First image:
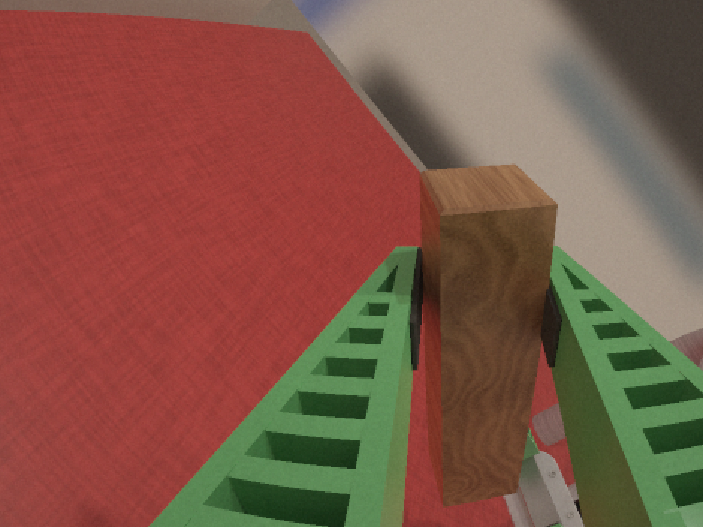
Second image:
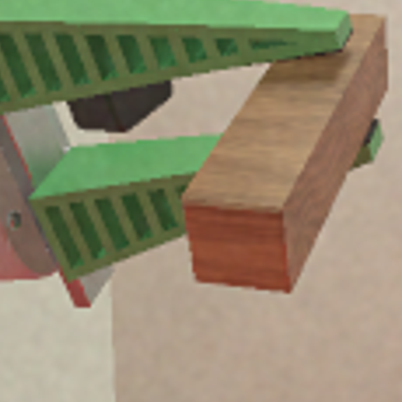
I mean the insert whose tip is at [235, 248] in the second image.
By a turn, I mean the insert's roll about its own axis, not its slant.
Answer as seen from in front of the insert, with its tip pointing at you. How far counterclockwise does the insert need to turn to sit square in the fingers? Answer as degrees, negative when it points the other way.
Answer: 12.2
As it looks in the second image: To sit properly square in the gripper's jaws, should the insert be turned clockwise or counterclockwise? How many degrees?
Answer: counterclockwise, 12.2°
